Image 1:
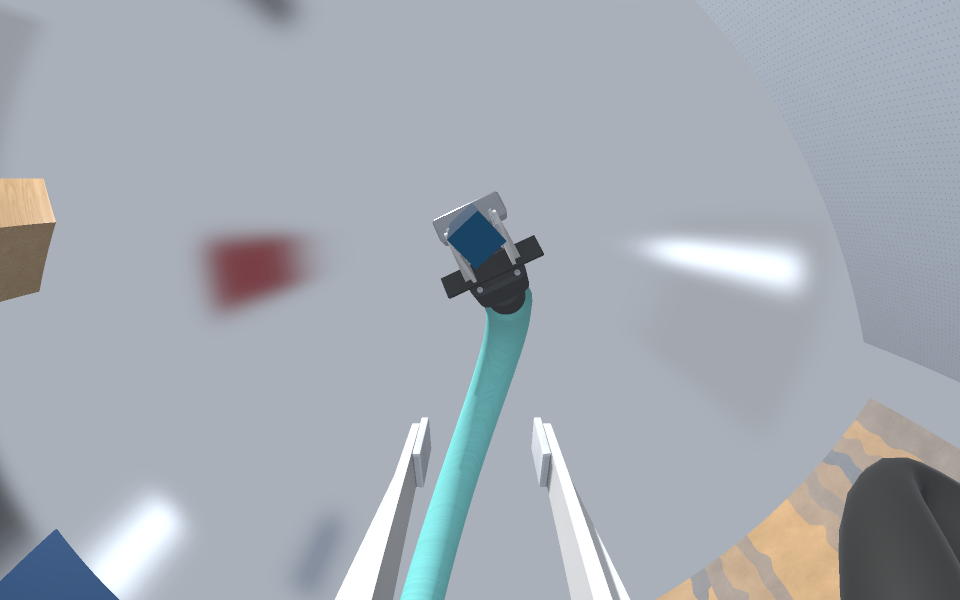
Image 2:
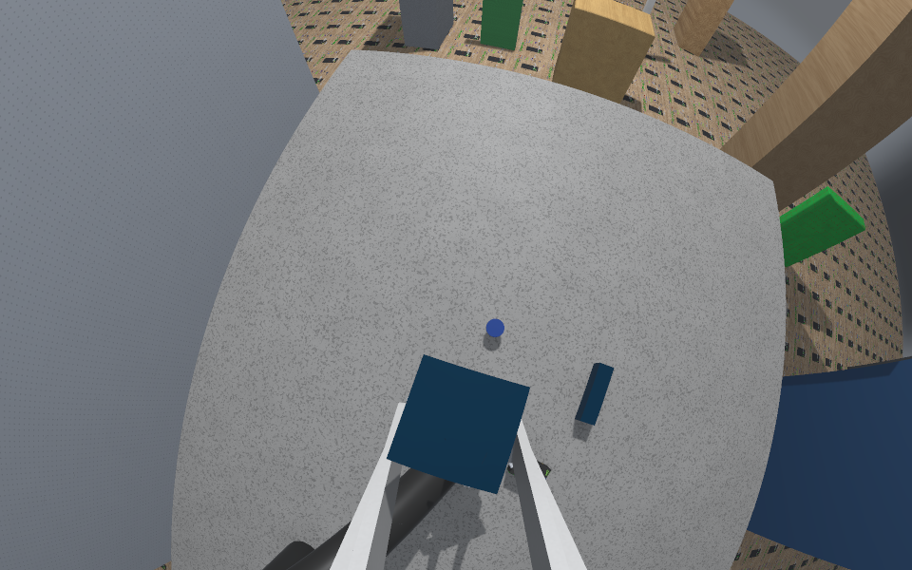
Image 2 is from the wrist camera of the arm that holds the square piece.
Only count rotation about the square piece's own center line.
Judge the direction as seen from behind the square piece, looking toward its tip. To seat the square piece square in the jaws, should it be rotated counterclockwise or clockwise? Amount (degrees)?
Counterclockwise, 18.1 degrees
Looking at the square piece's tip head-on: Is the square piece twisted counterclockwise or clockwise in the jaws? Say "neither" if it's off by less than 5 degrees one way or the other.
Counterclockwise
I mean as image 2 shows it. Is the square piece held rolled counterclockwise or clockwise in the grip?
Clockwise
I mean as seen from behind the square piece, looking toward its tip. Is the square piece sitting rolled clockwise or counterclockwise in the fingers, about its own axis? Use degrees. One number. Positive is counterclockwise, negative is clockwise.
-18.1
